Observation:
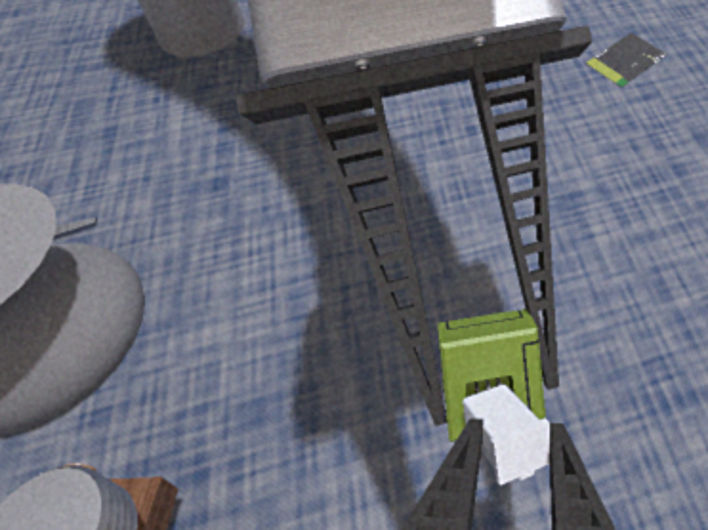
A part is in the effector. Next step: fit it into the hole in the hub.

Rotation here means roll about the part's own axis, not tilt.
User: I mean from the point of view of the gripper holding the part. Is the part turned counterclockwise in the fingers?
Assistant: Yes

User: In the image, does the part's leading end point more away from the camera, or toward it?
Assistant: Away

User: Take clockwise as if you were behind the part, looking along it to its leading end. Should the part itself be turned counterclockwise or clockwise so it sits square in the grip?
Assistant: Clockwise

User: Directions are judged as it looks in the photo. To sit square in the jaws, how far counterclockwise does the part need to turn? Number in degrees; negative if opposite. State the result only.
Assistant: -11

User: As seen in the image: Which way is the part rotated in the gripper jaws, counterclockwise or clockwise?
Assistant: Counterclockwise
